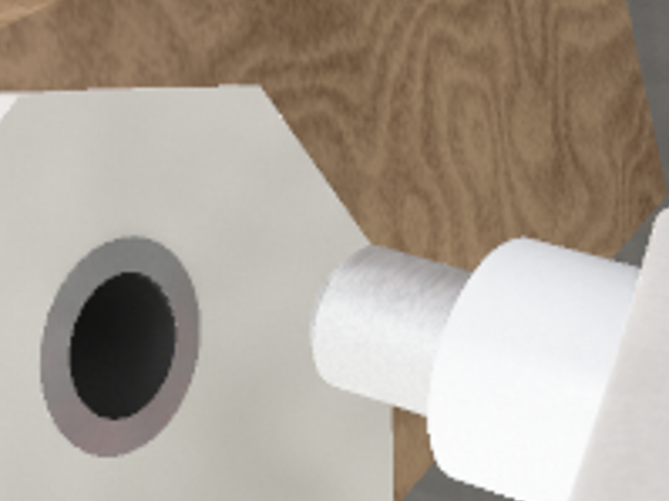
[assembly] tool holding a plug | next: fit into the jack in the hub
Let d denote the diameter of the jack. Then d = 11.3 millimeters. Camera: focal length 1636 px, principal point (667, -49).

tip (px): (340, 310)
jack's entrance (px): (124, 345)
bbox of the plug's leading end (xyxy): [309, 261, 370, 359]
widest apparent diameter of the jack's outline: 149 px
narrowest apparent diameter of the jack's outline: 104 px
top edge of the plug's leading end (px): (354, 261)
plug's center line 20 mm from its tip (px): (568, 379)
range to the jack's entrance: 13.9 cm
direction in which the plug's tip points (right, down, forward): [-0.90, -0.15, 0.42]
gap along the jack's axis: 17.8 mm
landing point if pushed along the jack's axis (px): (164, 300)
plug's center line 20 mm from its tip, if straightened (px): (567, 323)
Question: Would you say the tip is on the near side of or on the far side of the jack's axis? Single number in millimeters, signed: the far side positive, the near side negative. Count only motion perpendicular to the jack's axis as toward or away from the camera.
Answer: 3.8
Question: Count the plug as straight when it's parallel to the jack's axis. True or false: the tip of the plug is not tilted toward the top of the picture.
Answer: False
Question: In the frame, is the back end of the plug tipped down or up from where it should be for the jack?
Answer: down
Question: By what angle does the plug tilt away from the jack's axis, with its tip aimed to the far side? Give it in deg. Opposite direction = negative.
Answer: -5
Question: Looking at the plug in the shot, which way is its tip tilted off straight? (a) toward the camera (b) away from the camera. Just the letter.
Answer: a
